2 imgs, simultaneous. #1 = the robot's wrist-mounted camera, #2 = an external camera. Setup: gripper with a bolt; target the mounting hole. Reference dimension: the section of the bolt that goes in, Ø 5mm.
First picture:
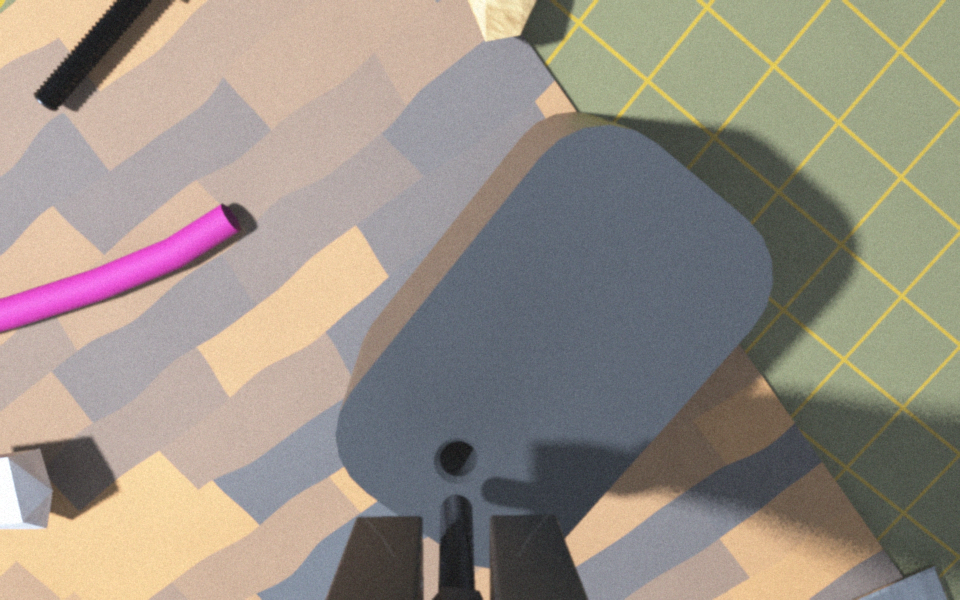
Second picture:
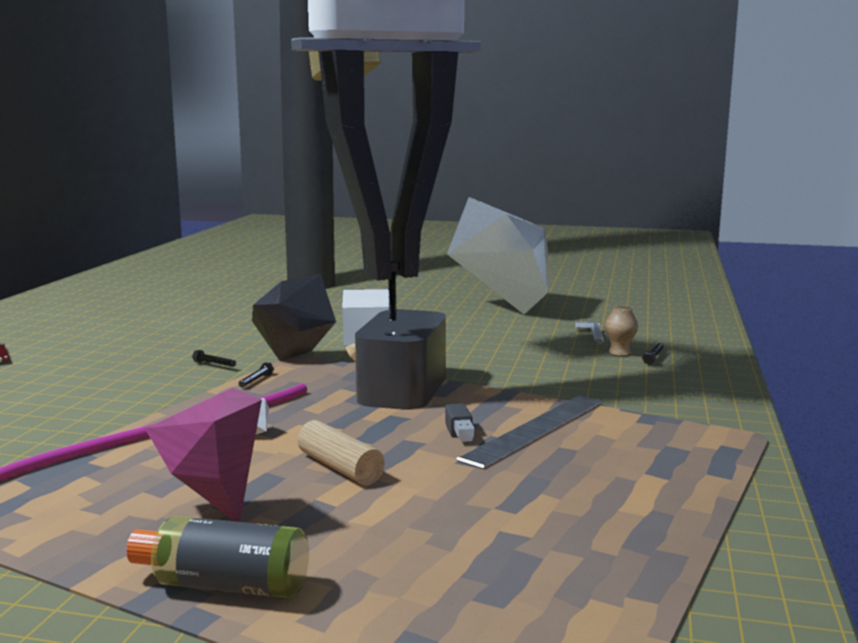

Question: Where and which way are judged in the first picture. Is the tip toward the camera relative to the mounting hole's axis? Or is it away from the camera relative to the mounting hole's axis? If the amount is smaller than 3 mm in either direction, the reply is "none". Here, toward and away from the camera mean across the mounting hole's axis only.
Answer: Away
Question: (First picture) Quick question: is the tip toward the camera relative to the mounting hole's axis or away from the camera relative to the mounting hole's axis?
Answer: Away
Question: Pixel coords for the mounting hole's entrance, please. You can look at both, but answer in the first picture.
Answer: x=458, y=461
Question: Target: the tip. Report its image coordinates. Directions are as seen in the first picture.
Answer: x=456, y=508
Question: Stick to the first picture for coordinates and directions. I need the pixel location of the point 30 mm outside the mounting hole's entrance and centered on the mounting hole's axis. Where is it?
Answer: x=459, y=554
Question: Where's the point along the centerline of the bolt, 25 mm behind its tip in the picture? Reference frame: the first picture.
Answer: x=456, y=598
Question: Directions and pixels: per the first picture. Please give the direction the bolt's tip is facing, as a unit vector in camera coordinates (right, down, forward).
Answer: [-0.03, -0.24, 0.97]
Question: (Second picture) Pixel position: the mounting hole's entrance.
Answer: x=390, y=333
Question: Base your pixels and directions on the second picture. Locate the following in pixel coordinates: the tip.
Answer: x=392, y=320
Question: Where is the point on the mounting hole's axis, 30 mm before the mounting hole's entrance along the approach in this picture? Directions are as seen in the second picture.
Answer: x=390, y=282
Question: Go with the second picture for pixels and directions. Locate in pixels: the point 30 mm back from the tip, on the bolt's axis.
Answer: x=392, y=268
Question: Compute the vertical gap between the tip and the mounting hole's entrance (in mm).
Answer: 9 mm
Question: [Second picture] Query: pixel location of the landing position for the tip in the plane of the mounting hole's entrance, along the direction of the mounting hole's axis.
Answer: x=392, y=335
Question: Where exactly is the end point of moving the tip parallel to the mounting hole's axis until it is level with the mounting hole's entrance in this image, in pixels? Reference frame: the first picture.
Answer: x=456, y=483
